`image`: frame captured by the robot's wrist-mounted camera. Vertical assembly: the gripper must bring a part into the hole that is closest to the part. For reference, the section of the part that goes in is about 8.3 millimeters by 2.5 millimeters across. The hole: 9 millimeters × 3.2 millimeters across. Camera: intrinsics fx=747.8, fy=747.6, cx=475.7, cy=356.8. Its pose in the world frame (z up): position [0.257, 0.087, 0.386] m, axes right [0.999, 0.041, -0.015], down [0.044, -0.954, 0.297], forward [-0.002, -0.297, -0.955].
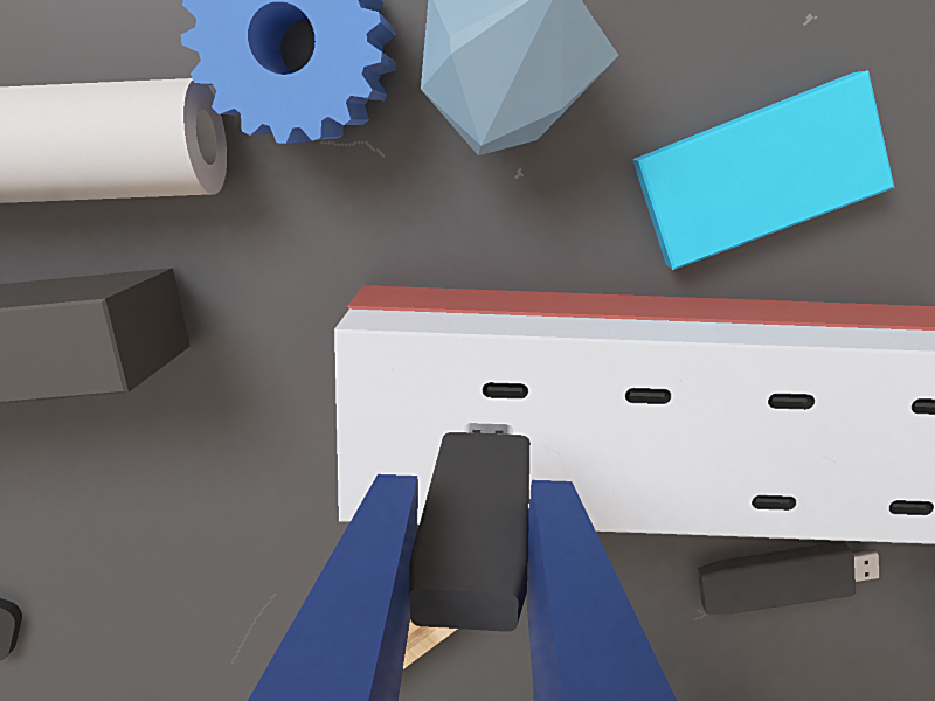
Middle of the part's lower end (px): (488, 429)
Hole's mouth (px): (505, 390)
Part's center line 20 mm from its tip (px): (480, 490)
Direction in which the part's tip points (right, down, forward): [0.08, -0.34, 0.94]
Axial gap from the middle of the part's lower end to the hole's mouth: 19.9 mm
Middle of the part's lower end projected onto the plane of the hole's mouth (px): (488, 389)

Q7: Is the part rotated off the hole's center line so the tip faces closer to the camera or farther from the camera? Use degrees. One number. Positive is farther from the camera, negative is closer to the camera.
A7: -3

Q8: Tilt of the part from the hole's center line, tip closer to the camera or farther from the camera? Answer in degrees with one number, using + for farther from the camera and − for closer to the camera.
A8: -3

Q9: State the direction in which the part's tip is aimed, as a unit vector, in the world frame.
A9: [0.06, 0.05, -1.00]

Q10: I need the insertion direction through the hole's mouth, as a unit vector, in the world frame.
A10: [0.00, 0.00, -1.00]

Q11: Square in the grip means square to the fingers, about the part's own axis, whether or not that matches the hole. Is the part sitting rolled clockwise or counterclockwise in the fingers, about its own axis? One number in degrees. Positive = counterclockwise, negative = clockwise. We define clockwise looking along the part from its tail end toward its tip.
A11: 2

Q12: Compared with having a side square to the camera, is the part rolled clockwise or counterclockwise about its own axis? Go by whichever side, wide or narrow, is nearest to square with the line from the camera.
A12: Counterclockwise

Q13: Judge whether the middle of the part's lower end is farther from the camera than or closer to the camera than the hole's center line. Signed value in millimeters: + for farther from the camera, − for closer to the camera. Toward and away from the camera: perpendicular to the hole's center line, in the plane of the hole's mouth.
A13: -0.3

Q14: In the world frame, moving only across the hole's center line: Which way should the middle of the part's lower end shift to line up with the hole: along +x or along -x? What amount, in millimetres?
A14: 3.2 mm +x

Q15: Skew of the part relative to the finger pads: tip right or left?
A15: Right

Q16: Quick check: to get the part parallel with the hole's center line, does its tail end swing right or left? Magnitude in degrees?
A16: 4° right

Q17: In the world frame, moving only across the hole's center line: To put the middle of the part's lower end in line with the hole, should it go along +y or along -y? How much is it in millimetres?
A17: 0.1 mm -y

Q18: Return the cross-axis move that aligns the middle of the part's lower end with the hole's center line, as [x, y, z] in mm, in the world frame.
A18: [3.2, -0.1, 0.0]
